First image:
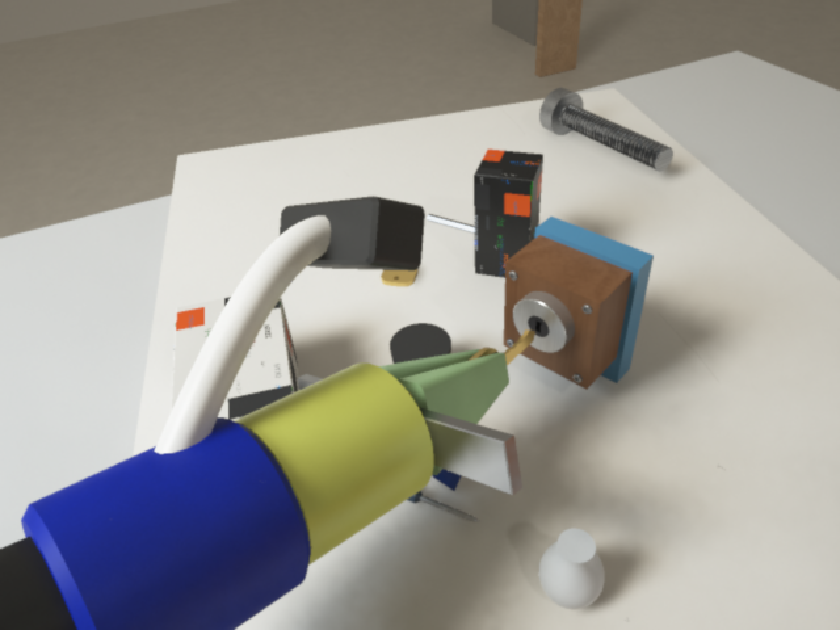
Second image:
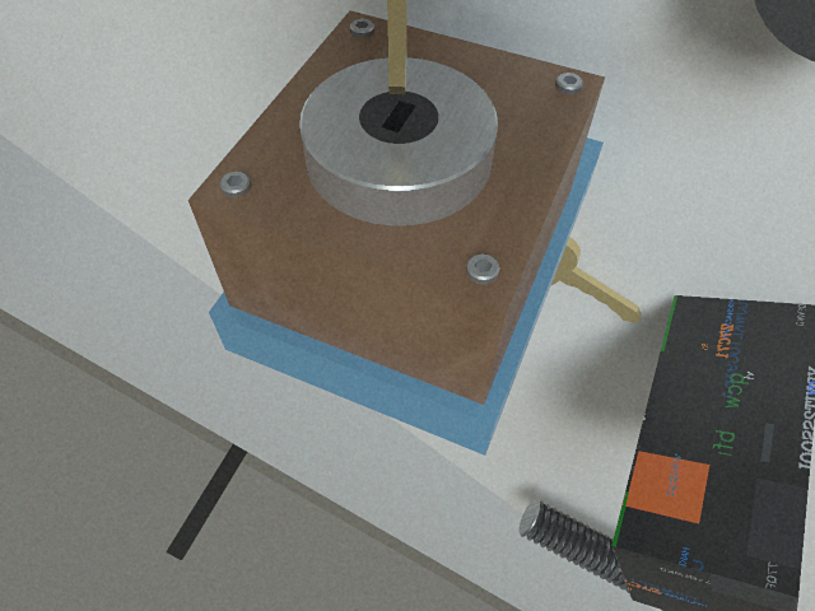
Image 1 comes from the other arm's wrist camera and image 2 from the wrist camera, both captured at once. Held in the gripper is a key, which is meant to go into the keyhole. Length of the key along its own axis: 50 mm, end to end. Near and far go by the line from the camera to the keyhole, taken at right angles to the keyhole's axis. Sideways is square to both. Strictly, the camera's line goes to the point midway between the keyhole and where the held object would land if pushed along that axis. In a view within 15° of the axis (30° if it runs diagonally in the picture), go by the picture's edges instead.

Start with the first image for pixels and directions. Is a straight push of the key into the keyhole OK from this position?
No. Twist the key 22° clockwise, as seen from its rear end. Then slide it straight in.
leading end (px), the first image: [532, 332]
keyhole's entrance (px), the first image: [538, 326]
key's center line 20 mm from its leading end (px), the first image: [508, 354]
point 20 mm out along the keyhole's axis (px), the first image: [514, 348]
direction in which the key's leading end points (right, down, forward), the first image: [0.67, -0.52, 0.53]
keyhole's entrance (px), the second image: [398, 116]
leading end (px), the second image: [397, 90]
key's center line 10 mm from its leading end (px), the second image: [397, 29]
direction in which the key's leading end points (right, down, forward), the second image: [-0.01, 0.56, 0.83]
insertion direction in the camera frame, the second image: [-0.01, 0.56, 0.83]
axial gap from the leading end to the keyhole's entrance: 4.9 mm
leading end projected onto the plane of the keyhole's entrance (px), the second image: [398, 116]
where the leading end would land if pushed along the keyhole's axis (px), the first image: [538, 326]
